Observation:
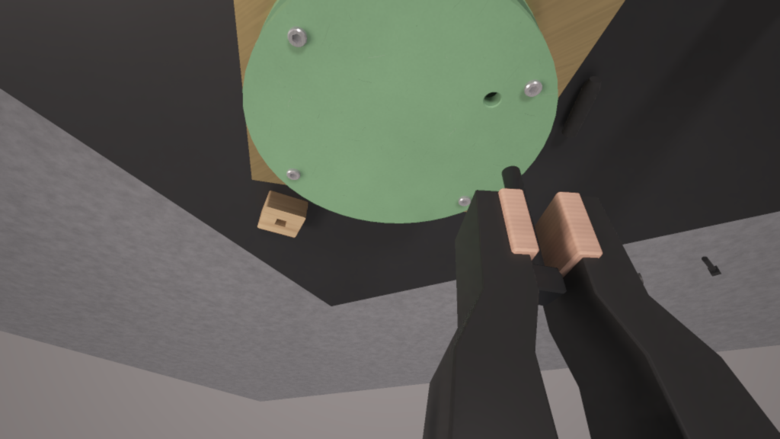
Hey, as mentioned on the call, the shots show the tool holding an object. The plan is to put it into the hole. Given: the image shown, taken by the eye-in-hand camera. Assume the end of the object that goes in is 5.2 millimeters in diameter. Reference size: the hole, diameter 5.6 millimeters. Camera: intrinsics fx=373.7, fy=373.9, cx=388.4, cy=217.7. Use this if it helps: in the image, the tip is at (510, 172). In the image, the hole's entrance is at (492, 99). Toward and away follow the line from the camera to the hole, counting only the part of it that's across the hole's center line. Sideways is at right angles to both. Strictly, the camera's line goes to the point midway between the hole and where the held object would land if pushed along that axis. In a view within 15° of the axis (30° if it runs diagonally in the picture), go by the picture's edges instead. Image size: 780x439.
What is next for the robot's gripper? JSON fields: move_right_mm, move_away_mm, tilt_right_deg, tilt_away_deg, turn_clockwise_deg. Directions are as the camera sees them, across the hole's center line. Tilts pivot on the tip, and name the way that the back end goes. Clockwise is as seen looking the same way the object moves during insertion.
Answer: {"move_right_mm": 0.0, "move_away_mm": -0.1, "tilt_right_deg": 1, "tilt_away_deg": 0, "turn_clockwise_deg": 0}
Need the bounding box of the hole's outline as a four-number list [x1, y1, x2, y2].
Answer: [484, 92, 500, 106]
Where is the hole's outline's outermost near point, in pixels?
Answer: (490, 93)
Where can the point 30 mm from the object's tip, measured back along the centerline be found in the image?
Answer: (532, 263)
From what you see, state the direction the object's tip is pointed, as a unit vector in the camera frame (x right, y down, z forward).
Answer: [0.02, -0.80, 0.60]
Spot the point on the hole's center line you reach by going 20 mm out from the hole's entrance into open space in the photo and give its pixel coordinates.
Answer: (502, 139)
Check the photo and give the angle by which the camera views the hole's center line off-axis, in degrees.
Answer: 38°
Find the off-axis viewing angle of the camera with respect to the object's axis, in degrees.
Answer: 48°
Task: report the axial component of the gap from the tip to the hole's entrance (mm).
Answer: 34 mm
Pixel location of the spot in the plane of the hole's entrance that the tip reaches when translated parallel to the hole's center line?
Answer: (492, 100)
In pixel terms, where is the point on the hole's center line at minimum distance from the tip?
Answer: (510, 172)
